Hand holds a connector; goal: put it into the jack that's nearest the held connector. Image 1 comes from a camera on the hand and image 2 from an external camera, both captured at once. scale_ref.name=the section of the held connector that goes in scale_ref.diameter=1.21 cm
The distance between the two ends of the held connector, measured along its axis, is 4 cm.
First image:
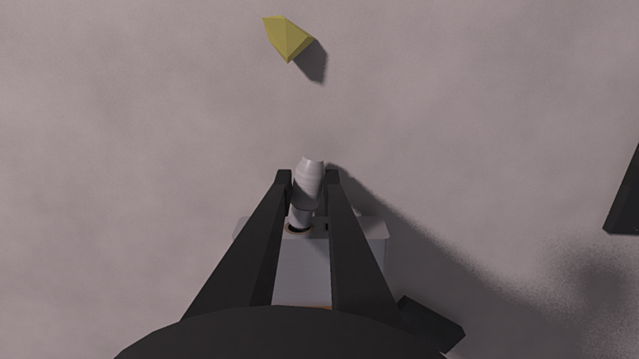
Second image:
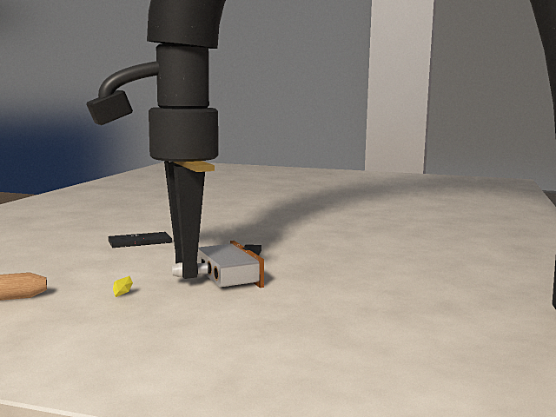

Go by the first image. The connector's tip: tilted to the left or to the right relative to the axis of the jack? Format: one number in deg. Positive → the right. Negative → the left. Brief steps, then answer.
Tip at (299, 225)
30 mm back along its center line: (309, 175)
If it were straight, that would be at (297, 174)
The difference has a component of 11.8 px to the right
At about 1.93 px/mm, that's 11.8 / 1.93 = 6.1 mm
Its back end leans asin(6.1 / 30) = 12° that way, so its tip points to the left
Answer: -12
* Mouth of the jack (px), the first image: (299, 226)
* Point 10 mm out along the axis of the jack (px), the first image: (298, 210)
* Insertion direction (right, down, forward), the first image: [0.00, 0.93, 0.37]
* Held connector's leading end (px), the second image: (208, 268)
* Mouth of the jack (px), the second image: (209, 267)
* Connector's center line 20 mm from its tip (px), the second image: (190, 269)
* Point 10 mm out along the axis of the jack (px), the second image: (200, 269)
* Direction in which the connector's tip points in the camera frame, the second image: [0.97, -0.04, 0.24]
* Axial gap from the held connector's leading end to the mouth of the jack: 1.0 mm
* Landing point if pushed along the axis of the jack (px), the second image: (209, 268)
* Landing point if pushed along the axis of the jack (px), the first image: (299, 226)
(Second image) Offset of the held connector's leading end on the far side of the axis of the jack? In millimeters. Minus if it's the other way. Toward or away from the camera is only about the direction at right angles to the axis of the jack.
0.1
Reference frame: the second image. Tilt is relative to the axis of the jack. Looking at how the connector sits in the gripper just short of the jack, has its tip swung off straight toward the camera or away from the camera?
Its tip has swung 11° toward the camera.
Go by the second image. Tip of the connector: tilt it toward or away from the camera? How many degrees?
Away, 11°
